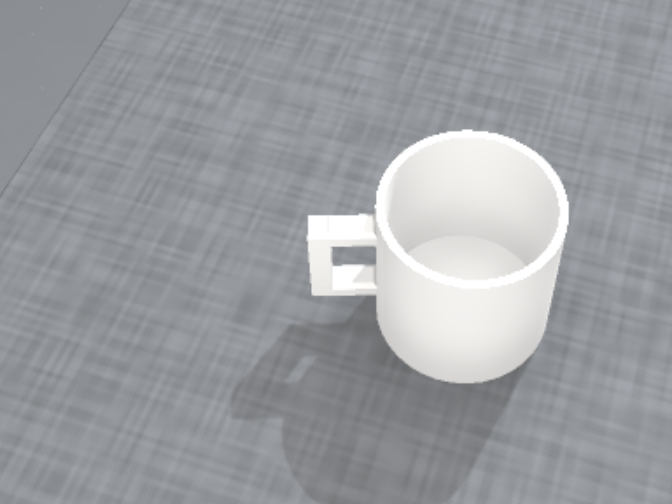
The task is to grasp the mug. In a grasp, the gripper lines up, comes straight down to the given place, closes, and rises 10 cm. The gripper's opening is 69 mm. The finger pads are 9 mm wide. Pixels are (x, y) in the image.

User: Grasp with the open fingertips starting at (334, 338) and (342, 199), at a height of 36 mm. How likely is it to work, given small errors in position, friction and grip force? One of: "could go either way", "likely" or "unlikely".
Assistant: likely
